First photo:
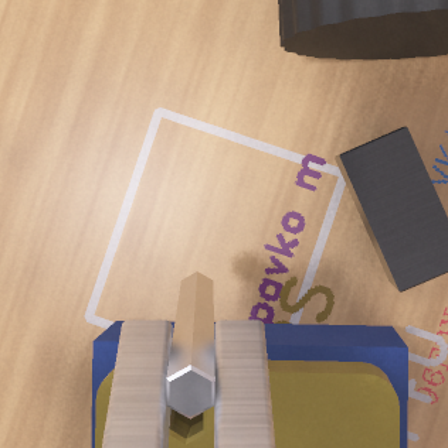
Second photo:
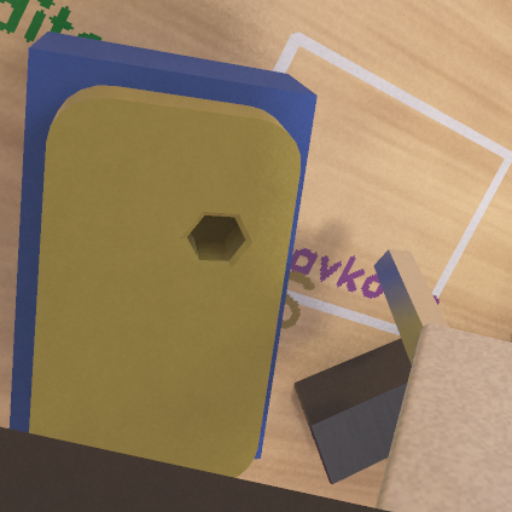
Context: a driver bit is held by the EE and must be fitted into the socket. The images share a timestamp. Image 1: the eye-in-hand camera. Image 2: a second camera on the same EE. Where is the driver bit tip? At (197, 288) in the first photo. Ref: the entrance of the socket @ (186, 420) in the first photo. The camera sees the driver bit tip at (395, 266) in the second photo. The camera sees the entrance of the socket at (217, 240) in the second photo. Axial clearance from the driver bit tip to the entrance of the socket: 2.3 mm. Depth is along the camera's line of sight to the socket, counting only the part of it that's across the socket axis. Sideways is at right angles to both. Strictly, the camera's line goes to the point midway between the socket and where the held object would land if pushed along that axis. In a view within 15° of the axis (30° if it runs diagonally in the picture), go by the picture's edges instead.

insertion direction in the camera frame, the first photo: [0.04, 0.02, 1.00]
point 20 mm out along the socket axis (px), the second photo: (234, 296)
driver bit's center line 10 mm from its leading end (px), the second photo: (408, 295)
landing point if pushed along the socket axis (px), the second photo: (390, 261)
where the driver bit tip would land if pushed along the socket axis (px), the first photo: (198, 287)
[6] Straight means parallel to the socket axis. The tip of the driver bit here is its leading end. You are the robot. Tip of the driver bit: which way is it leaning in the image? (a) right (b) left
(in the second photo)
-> a
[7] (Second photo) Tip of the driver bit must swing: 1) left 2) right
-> 1
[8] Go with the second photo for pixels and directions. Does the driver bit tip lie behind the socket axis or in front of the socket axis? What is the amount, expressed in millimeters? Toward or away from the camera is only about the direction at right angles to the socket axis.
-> 18.2 mm behind
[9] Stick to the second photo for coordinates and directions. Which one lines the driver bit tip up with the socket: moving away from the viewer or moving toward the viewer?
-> toward
